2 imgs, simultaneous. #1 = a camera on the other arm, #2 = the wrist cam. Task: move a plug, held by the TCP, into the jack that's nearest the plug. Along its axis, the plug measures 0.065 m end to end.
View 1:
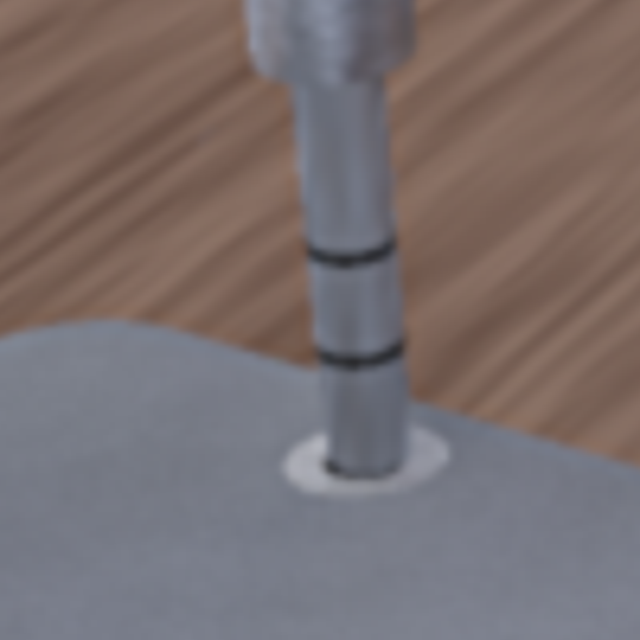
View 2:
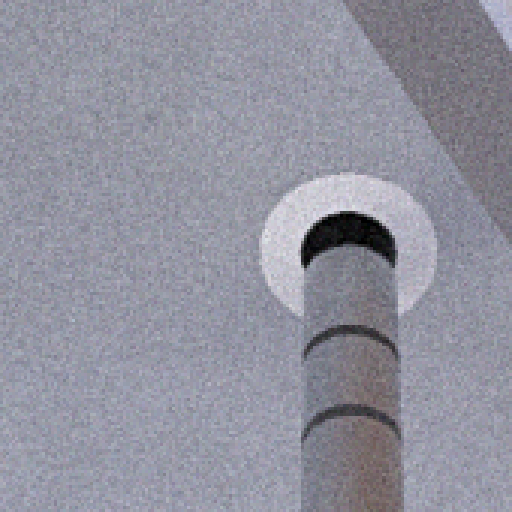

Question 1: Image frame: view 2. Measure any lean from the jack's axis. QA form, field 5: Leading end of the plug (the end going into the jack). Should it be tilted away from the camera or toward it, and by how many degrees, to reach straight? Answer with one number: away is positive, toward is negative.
3°
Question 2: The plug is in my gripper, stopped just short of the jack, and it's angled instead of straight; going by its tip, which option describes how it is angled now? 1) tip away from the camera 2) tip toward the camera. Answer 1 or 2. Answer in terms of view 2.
2
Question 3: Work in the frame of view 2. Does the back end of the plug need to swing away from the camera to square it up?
No
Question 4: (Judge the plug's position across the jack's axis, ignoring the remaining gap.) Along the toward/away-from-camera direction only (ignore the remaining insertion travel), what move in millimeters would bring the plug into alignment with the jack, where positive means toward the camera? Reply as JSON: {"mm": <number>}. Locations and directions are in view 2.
{"mm": 1.6}
